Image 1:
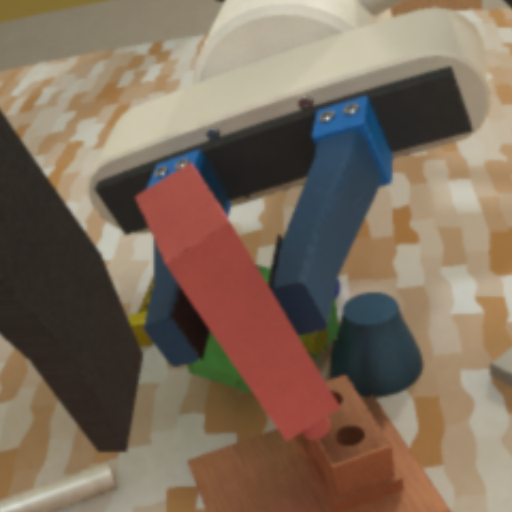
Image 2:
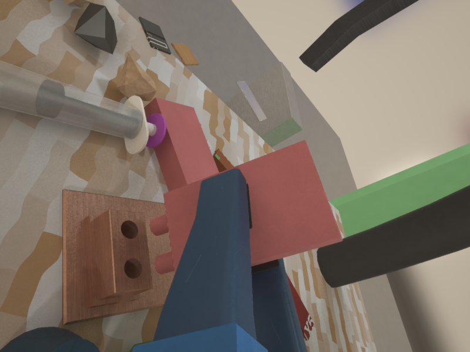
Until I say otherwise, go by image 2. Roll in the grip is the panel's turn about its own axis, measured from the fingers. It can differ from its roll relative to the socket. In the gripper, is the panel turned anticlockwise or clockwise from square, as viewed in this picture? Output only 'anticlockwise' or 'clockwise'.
anticlockwise

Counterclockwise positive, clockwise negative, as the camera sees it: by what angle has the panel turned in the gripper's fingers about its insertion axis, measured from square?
27.7°

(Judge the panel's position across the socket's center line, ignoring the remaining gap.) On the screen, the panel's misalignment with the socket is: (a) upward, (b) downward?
(b) downward

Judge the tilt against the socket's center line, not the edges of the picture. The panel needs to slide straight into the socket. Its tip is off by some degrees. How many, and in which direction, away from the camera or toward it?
15.2 degrees, toward the camera.

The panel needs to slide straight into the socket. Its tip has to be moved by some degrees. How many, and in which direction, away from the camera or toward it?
15.2 degrees, away from the camera.

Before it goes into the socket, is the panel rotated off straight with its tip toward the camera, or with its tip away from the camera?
It's rotated with its tip toward the camera.

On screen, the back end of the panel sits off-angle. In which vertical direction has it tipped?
Down

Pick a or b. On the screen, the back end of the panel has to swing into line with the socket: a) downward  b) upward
b

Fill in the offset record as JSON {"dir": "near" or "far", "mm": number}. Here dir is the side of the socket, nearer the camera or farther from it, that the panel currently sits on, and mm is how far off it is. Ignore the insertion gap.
{"dir": "far", "mm": 8}

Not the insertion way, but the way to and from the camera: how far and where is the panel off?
8 mm too far from the camera
